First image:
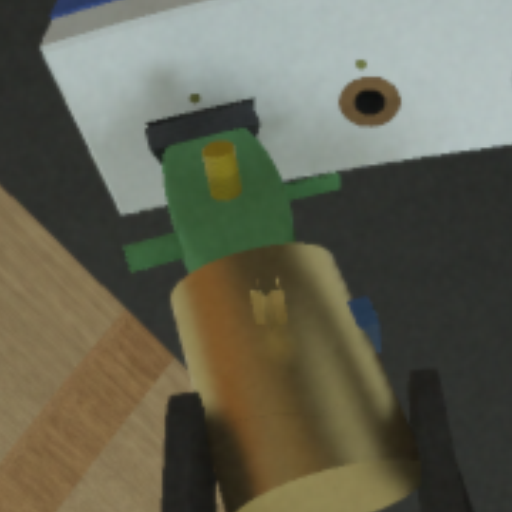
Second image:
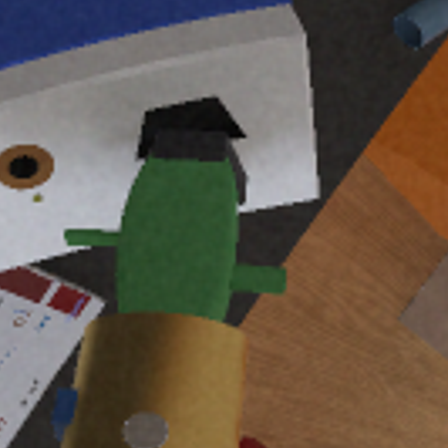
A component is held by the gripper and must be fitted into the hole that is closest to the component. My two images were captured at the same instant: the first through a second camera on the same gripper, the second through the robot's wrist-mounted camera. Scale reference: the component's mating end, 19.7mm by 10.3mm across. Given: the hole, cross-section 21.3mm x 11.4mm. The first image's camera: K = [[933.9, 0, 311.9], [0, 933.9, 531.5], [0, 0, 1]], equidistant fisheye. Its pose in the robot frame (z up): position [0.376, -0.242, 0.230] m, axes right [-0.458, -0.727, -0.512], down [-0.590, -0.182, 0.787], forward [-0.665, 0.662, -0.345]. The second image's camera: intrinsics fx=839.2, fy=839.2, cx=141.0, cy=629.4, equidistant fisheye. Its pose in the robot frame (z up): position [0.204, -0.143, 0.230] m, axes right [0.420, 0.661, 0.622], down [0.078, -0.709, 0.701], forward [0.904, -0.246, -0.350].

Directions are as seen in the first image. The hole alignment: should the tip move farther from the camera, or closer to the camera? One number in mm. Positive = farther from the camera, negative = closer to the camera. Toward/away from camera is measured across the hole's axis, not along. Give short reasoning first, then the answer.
The first image: tip at (201, 136), hole at (208, 133)
The second image: tip at (193, 149), hole at (186, 126)
Let g be the gap along the axis, d the offset away from the first image's camera, and s the offset to the right in the first image
s ≈ -1.2 mm
In the first image it looks 0.7 mm out along the axis: 0.56 g + 0.83 d = 0.7
In the second image it looks 4.7 mm out along the axis: 0.62 g - 0.7 d - 0.34 s = 4.7
Solving: g = 4.5 mm, d = -2.2 mm
Answer: 2.2
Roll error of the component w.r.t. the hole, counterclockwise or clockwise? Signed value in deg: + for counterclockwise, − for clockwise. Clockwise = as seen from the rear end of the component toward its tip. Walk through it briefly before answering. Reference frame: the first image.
Across its tip, its midline runs from (154, 148) to (249, 125)
Matched to the hole, that would run from (156, 154) to (247, 119)
So it's rolled about 8° clockwise
Answer: -8
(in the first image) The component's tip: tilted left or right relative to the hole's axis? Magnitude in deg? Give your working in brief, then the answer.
Tip at (201, 136)
50 mm back along its center line: (262, 307)
If it were straight, that would be at (175, 329)
The difference has a component of 83.2 px right
At about 6.89 px/mm, that's 83.2 / 6.89 = 12.1 mm
Its rear end leans asin(12.1 / 50) = 14° that way, so its tip points left
Answer: 14 deg left
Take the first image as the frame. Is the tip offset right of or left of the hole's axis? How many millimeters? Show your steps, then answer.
Tip at (201, 136), hole at (208, 133)
Gap along the axis ≈ 4.4 mm
Pushed straight in, it lands at (203, 123)
Its miss has a component of 6.3 px left
Scale that way ≈ 5.34 px/mm
Offset = 6.3 / 5.34 = 1.2 mm
Answer: 1.2 mm left
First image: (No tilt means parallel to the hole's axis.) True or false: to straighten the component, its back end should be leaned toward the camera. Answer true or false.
false
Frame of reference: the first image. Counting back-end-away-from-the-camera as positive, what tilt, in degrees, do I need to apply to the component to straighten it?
6 degrees
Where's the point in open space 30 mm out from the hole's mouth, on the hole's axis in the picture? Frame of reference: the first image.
(195, 234)
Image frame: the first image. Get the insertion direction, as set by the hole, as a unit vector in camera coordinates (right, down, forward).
[0.00, -0.85, 0.52]
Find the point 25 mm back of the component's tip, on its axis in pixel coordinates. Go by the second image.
(178, 247)
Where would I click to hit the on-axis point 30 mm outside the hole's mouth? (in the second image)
(216, 236)
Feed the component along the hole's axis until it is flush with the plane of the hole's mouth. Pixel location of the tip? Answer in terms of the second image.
(189, 135)
